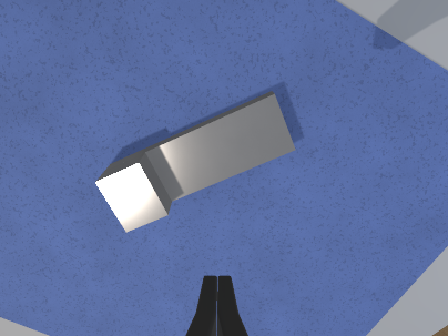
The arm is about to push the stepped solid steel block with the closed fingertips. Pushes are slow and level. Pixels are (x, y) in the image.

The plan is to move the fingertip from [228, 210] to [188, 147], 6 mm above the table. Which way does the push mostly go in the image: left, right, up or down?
up

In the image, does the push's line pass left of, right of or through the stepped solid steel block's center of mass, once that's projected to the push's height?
Right of it

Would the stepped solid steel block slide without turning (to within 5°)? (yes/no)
no
